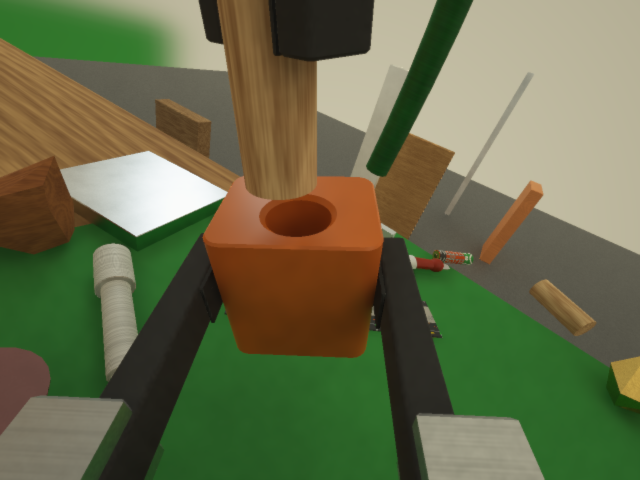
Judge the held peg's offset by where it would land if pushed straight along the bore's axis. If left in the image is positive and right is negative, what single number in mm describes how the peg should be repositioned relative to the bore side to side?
-5.1 mm

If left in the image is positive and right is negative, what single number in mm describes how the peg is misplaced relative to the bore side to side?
+5.1 mm

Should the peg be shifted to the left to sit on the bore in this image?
No

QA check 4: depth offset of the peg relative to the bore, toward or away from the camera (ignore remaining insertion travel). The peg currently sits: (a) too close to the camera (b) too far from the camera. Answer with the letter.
a

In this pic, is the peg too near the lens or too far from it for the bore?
Too near

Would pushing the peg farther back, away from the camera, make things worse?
No

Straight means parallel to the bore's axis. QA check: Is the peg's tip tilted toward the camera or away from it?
The tip is tilted 2° toward the camera.

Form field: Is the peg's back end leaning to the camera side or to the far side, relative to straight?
The back end leans 2° to the far side.
